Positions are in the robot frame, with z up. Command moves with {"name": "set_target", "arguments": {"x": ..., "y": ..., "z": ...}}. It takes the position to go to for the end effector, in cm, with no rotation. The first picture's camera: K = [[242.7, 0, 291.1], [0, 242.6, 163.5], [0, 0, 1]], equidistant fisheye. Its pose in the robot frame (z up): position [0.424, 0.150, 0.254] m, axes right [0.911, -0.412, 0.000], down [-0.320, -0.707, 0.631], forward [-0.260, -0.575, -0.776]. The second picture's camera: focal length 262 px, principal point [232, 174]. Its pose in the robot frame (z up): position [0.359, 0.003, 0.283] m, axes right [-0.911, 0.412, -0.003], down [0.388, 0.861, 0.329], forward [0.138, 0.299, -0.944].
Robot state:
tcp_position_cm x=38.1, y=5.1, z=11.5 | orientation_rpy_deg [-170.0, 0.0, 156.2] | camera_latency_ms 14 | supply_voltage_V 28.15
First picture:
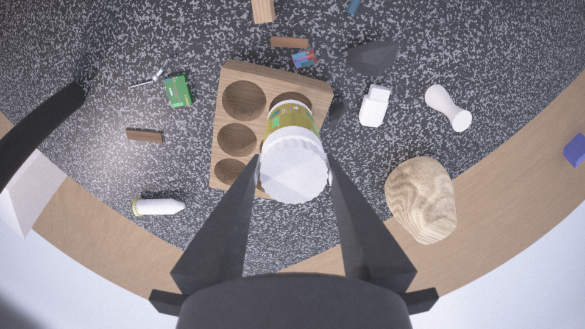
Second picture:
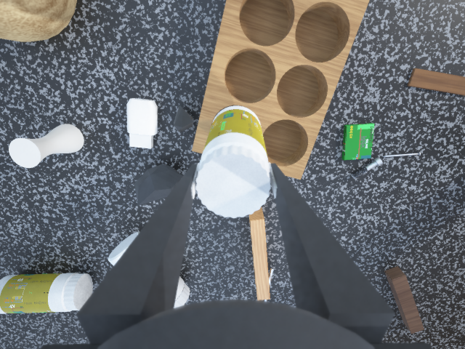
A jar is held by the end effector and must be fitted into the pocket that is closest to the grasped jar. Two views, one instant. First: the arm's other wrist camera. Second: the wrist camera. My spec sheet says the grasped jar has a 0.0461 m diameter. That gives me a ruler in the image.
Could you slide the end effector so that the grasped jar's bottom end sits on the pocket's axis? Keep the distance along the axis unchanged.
{"name": "set_target", "arguments": {"x": 38.3, "y": 5.3, "z": 11.5}}
